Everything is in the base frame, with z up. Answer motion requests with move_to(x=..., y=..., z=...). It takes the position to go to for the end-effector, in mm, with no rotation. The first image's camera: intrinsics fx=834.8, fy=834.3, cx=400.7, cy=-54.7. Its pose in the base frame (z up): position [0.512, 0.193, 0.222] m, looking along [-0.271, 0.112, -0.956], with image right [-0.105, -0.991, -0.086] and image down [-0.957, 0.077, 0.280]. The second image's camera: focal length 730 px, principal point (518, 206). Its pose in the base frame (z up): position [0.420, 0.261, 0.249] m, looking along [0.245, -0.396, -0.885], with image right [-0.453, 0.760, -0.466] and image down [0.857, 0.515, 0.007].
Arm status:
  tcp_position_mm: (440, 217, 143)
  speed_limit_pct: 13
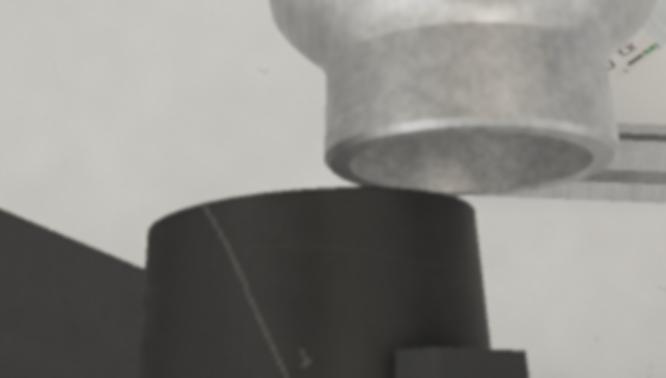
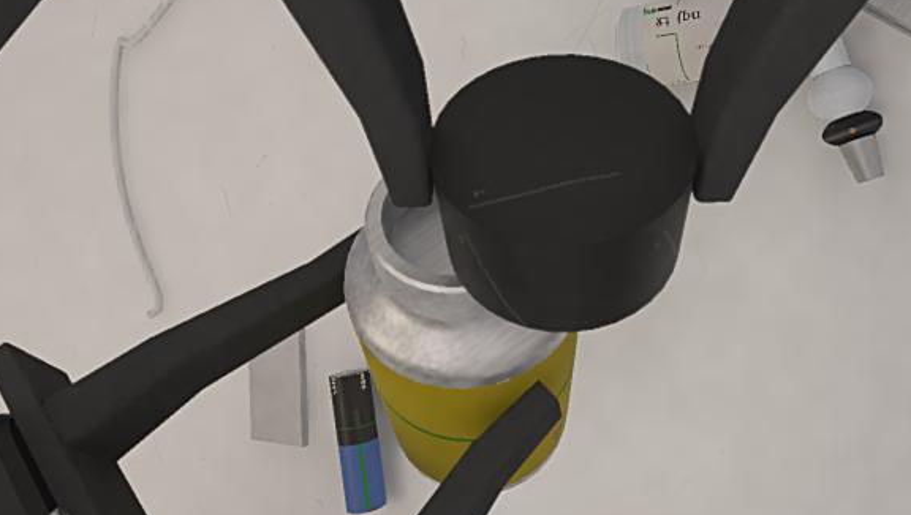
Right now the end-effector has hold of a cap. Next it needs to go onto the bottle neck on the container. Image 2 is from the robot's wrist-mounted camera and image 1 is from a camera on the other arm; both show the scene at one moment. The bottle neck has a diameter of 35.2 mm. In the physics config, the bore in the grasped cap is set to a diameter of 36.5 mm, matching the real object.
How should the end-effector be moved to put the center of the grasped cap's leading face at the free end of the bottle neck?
move_to(x=448, y=197, z=144)
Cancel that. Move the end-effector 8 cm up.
move_to(x=440, y=217, z=223)
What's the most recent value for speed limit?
13%
